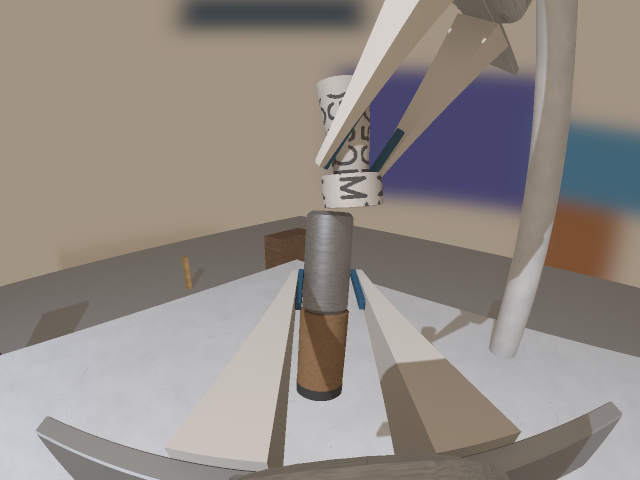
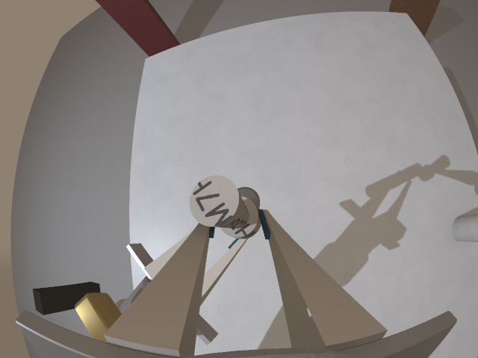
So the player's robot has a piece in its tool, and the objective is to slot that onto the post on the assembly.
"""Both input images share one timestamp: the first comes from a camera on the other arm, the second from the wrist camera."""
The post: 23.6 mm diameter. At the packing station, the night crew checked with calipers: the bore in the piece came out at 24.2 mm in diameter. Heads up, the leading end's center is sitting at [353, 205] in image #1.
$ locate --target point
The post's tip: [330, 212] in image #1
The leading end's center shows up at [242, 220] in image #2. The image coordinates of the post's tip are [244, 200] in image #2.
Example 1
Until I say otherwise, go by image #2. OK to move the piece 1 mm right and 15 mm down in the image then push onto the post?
Not yet. That move goes the wrong way. Tilt the piece's tail end 11.1° right, pivoting on its leading end. Move the piece 1 mm right and 15 mm up in the image. Then slide it straight on.
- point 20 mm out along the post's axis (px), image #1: [332, 173]
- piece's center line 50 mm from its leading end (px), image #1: [344, 100]
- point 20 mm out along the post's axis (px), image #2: [243, 193]
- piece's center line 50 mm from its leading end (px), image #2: [219, 204]
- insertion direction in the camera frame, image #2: [0.08, 0.34, 0.94]
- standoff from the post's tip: 3 mm
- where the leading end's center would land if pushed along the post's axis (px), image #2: [243, 220]
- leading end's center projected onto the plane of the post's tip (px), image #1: [353, 212]
